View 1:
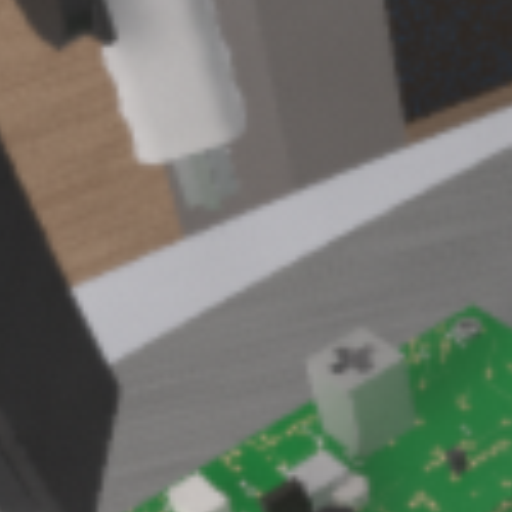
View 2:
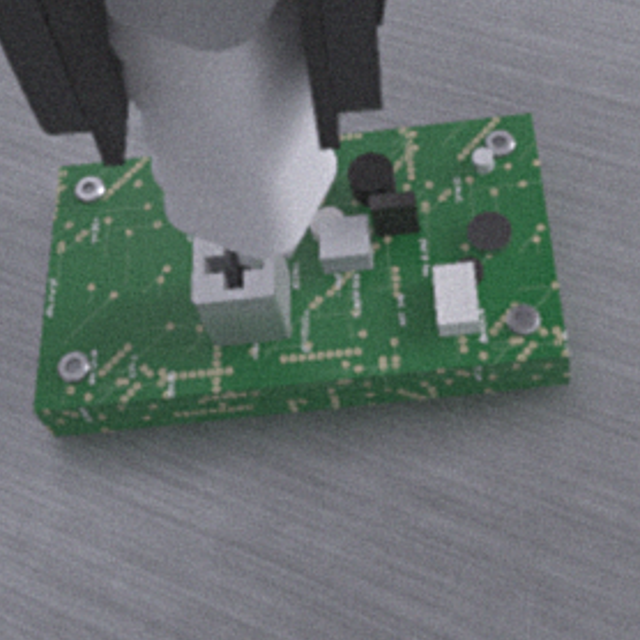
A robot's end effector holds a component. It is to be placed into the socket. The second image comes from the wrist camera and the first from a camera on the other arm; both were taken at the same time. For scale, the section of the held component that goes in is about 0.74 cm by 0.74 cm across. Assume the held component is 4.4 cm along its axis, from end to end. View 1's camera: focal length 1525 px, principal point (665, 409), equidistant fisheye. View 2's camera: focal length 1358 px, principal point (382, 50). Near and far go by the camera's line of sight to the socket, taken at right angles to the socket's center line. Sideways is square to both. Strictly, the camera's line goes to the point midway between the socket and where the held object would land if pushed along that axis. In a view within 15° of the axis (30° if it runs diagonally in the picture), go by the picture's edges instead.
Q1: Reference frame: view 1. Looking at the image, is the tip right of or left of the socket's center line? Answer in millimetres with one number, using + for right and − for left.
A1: -14.1

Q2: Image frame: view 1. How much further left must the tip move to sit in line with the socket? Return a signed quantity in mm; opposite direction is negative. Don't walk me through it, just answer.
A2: -14.1

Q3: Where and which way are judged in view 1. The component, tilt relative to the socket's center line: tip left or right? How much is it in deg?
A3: 3.4° right

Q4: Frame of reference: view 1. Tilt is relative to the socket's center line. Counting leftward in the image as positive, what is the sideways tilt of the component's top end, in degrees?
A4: 3.4°

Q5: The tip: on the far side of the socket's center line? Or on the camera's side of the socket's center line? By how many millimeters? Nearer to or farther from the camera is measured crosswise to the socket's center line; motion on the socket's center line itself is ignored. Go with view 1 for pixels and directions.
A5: 8.2 mm to the far side

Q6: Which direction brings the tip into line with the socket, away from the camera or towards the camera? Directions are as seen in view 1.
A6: towards

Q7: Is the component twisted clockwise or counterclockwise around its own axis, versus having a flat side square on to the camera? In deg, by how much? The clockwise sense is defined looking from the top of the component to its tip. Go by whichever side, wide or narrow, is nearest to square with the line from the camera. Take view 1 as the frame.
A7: Can't tell exactly from this view: somewhere between 15.0° clockwise and 25.0° counterclockwise. A closer look or another angle would help.

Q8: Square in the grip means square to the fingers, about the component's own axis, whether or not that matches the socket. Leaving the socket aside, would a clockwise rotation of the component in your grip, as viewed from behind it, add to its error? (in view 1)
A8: Yes

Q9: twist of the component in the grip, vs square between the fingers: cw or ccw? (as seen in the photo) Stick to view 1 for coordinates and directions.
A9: cw

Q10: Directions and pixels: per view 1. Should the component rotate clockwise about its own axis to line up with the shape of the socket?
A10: no

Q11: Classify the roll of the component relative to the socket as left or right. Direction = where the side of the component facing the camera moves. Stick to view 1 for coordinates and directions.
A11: left

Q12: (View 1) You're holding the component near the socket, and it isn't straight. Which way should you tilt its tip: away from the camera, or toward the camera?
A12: toward

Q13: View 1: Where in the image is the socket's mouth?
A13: (354, 358)

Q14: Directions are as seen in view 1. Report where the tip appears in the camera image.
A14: (213, 196)

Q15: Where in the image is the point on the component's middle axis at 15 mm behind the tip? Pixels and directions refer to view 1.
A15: (183, 105)

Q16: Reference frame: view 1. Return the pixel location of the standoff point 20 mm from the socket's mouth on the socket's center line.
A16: (329, 244)

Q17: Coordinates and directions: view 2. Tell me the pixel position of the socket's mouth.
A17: (233, 262)

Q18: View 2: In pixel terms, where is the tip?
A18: (264, 241)

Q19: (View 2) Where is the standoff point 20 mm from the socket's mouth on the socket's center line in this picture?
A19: (200, 182)

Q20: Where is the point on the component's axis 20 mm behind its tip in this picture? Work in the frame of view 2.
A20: (240, 138)

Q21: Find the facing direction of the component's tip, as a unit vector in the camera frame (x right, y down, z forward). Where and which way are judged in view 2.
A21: [0.05, 0.62, 0.78]

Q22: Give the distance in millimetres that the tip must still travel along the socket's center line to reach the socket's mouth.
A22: 27.3 mm

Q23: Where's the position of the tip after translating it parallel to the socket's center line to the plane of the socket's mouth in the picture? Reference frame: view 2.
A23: (303, 349)

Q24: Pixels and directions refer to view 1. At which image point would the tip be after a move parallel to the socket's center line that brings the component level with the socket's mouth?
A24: (254, 351)
